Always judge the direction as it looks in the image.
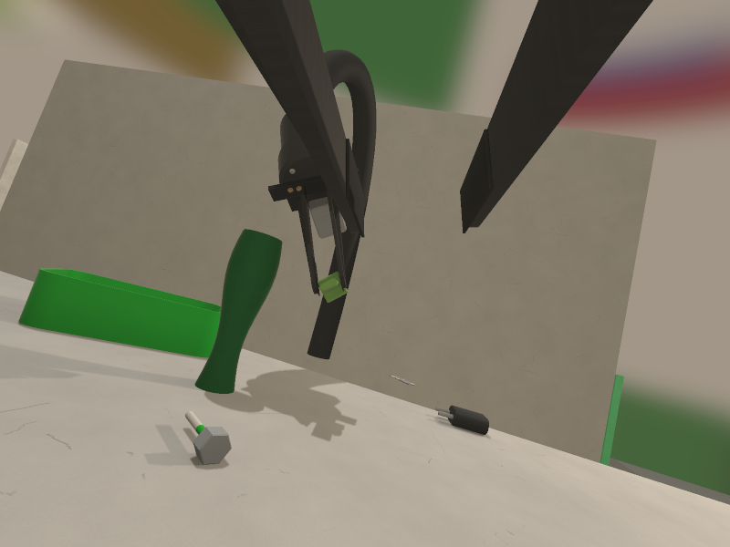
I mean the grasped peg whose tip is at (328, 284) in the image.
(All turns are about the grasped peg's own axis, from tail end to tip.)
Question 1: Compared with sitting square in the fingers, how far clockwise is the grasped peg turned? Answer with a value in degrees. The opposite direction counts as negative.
-17
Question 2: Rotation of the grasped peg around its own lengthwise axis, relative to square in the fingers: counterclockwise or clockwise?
counterclockwise
